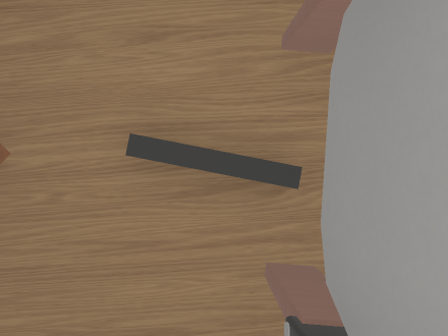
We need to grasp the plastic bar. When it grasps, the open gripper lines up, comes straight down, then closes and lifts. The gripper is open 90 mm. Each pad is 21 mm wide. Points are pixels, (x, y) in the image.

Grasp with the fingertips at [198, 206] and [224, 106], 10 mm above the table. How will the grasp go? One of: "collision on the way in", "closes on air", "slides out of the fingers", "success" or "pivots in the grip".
success
